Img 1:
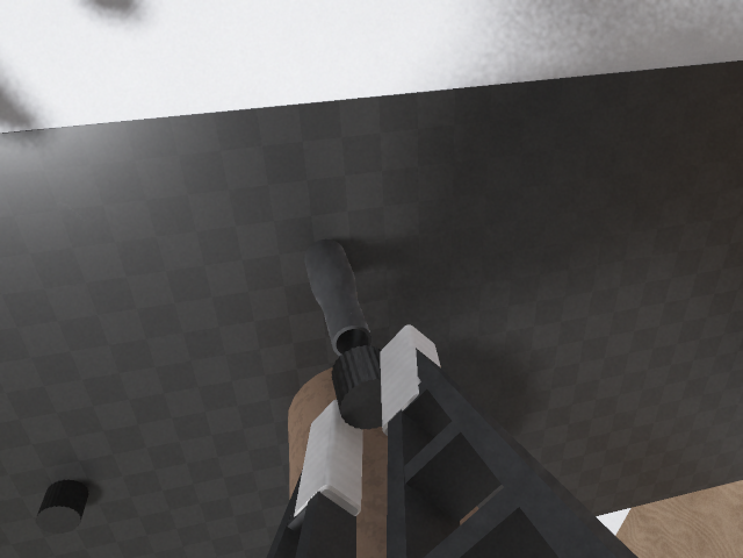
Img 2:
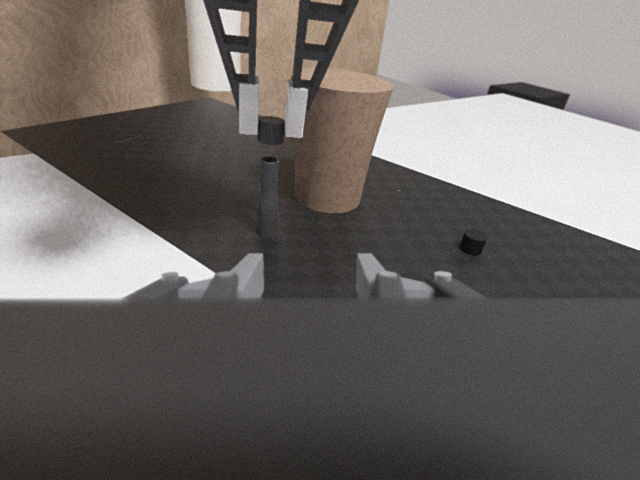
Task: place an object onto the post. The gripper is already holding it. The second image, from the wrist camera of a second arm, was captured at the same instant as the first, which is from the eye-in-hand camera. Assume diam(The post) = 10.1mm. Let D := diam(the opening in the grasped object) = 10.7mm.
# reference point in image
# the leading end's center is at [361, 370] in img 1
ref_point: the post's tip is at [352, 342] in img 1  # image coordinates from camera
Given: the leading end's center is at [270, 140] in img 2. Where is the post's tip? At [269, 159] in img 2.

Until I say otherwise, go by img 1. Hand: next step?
It's lined up and straight, so push it straight on.
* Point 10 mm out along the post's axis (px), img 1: [360, 367]
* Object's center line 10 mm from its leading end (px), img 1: [371, 399]
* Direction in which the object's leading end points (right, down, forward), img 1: [-0.22, -0.49, 0.85]
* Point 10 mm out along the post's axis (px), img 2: [270, 142]
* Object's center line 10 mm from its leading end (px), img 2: [271, 122]
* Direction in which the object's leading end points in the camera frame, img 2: [-0.12, 0.84, 0.53]
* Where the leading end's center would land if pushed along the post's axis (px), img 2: [269, 159]
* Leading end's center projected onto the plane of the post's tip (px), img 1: [352, 343]
